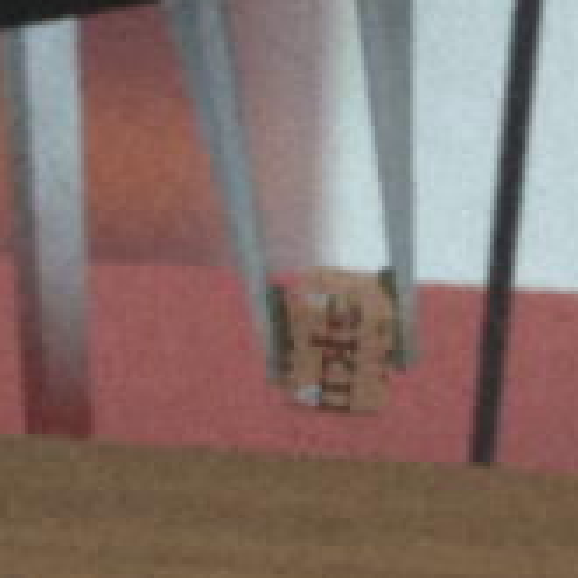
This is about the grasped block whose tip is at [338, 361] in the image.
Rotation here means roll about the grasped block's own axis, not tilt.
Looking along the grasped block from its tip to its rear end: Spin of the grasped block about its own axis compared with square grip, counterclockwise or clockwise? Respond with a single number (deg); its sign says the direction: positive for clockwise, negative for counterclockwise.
15
